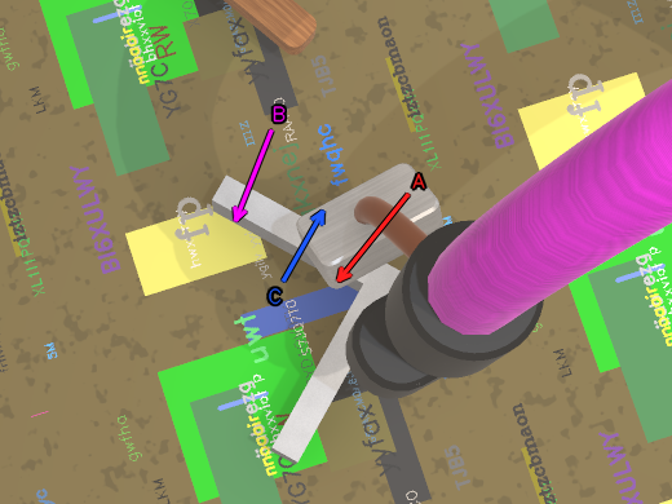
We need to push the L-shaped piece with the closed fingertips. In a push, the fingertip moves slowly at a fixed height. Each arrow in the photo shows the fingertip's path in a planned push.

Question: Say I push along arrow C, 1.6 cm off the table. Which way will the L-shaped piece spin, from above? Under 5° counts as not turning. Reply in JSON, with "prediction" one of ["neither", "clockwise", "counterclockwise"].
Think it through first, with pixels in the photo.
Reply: The push goes from (283, 280) to (322, 212).
In the photo, it goes mostly up.
The center of mass is at (317, 305).
The push's line passes left of the center of mass.
Pushing up, left of the center of mass, turns it clockwise.
Answer: {"prediction": "clockwise"}
